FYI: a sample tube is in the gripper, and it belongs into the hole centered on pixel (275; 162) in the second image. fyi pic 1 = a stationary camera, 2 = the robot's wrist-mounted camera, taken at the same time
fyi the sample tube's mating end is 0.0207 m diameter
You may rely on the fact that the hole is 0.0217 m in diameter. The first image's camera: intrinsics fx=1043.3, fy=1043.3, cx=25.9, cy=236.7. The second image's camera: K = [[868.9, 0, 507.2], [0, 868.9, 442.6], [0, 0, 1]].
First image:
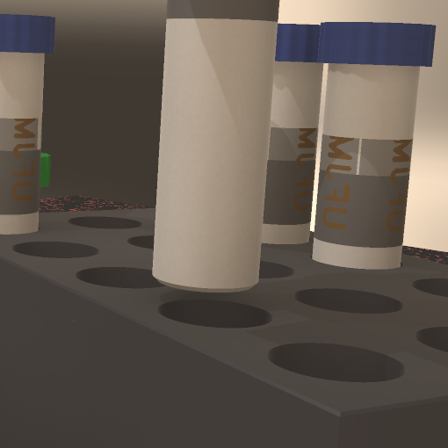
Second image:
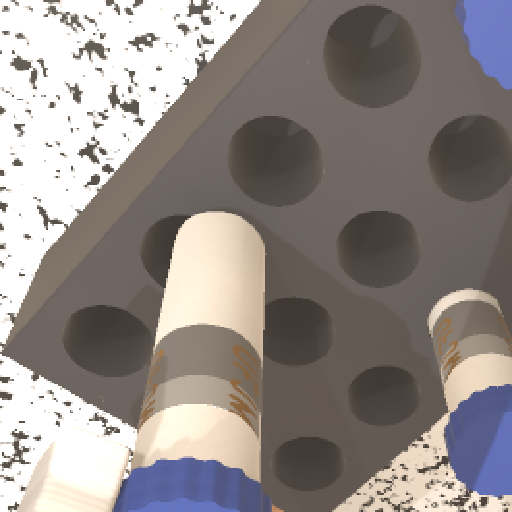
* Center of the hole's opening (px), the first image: [124, 277]
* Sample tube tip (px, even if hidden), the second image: [220, 249]
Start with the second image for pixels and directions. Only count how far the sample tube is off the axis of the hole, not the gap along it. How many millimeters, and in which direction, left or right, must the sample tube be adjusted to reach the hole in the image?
11.2 mm, right
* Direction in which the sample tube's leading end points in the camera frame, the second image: [-0.20, -0.63, 0.75]
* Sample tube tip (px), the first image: [204, 281]
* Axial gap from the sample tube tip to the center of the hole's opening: 4.0 mm
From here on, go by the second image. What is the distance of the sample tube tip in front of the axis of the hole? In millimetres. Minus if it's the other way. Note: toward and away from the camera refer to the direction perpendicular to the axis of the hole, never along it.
-22.0
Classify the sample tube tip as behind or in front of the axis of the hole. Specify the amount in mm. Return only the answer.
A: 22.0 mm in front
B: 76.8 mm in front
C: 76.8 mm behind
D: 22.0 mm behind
D
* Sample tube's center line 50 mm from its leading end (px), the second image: [207, 367]
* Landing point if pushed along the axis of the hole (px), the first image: [203, 301]
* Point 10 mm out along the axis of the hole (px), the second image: [275, 179]
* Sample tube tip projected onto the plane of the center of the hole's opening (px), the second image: [221, 242]
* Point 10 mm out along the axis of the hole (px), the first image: [127, 231]
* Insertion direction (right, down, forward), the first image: [-0.03, 0.98, 0.18]
